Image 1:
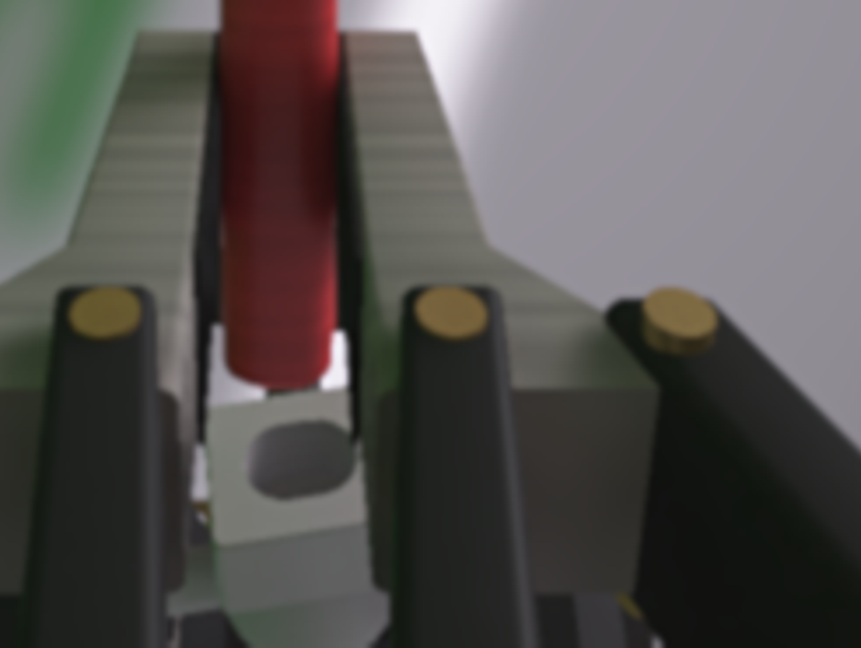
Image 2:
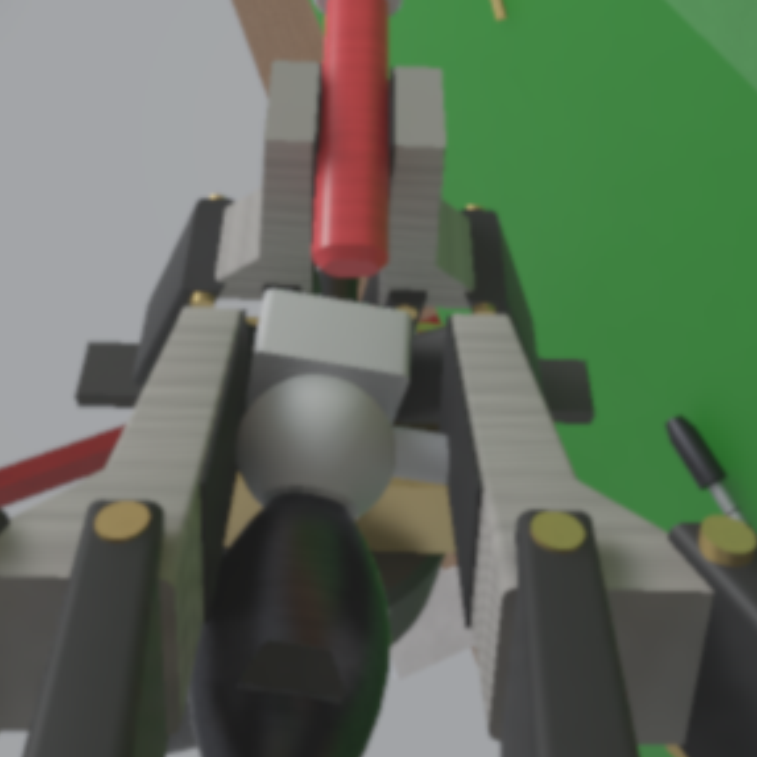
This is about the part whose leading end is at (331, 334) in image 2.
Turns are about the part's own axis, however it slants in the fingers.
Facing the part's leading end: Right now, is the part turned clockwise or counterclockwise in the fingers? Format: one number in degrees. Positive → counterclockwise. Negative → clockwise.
8
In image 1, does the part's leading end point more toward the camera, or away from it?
toward
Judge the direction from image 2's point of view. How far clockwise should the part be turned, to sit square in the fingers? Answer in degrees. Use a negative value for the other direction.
-8
